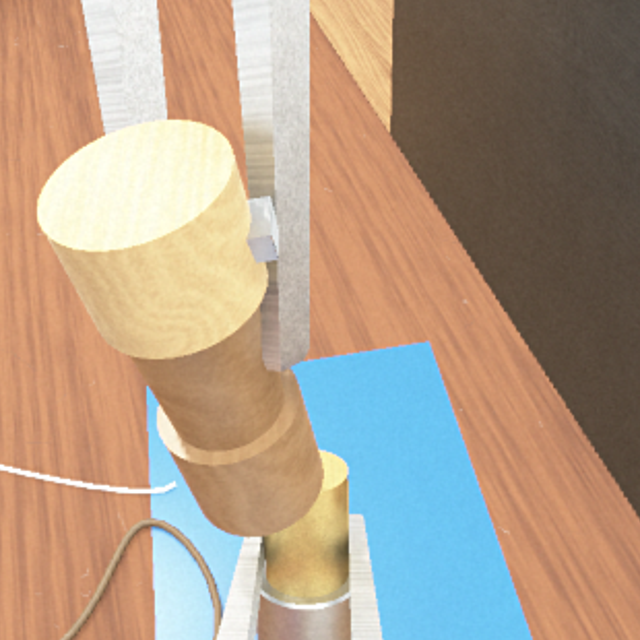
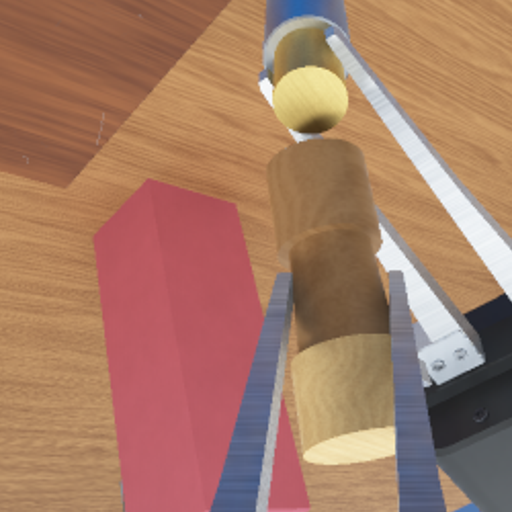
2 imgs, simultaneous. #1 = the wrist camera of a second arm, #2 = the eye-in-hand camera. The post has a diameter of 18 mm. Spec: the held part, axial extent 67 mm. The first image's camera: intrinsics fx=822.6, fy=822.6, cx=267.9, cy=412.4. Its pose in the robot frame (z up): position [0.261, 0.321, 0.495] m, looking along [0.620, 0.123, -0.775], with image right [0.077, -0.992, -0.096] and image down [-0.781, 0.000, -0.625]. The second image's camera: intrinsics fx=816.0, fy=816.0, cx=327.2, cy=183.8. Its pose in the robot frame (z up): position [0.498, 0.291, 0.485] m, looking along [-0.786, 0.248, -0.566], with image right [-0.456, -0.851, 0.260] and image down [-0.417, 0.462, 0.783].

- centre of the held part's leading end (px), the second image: [315, 166]
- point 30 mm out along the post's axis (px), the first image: [297, 330]
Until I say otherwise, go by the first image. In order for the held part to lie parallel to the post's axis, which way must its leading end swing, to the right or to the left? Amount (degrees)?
left, 10°
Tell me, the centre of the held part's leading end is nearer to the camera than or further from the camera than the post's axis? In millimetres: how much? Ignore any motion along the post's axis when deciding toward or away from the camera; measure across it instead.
nearer, 12.1 mm
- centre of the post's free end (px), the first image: [303, 470]
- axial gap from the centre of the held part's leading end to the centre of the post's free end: 5.5 mm
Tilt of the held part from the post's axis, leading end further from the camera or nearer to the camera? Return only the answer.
further
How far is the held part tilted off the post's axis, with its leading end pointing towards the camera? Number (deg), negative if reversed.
-25
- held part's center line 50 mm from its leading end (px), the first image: [177, 284]
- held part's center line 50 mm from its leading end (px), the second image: [350, 363]
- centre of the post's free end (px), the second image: [310, 101]
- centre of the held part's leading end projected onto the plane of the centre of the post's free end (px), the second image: [314, 154]
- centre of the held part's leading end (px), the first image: [259, 480]
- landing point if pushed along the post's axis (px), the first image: [261, 505]
